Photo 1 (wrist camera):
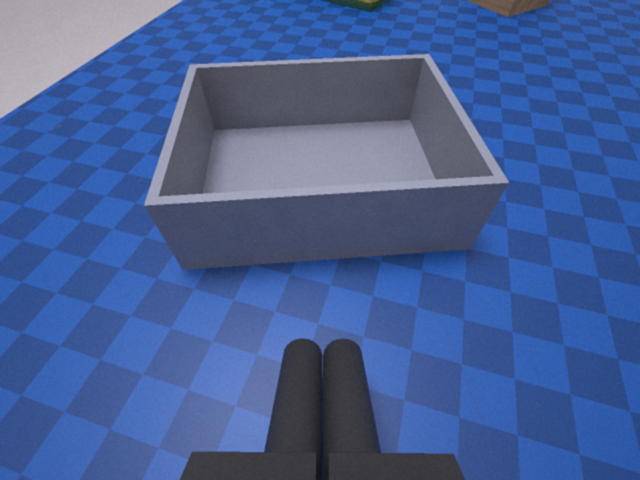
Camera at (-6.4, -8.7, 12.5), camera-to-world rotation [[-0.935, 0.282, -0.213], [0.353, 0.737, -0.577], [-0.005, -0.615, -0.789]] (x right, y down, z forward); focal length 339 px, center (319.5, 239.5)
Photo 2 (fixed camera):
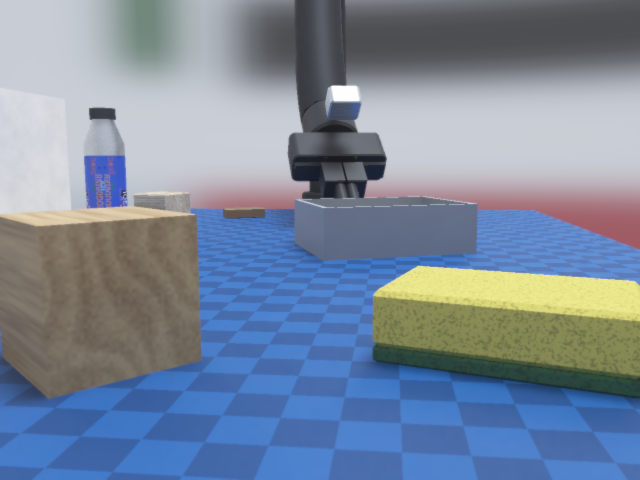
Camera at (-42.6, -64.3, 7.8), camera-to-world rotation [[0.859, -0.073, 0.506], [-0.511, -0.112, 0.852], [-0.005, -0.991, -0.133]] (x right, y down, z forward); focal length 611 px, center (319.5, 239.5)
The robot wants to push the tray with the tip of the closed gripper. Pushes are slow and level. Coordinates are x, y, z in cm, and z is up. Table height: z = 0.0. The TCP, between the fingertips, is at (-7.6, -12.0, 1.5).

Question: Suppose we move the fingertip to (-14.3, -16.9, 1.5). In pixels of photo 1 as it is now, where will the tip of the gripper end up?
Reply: (422, 205)

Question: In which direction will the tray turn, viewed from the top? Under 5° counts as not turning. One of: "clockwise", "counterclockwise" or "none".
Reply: counterclockwise
